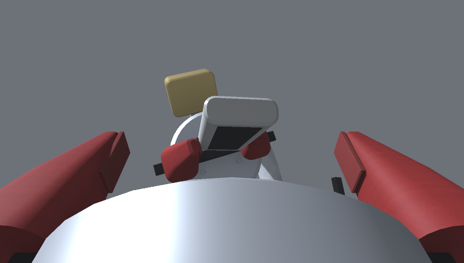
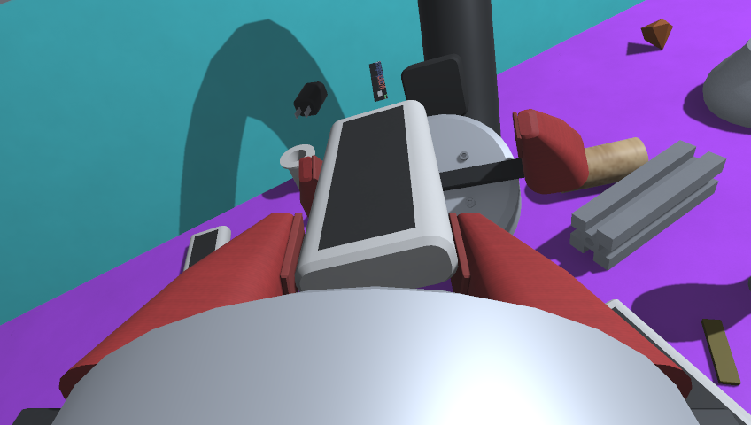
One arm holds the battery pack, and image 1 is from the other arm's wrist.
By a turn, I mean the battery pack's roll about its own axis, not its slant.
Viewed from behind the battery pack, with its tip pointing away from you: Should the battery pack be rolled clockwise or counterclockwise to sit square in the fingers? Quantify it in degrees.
clockwise, 17°
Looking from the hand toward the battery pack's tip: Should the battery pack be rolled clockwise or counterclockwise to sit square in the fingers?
clockwise
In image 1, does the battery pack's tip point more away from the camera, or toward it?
toward
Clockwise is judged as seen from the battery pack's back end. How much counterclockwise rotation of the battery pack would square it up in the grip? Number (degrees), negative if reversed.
-17
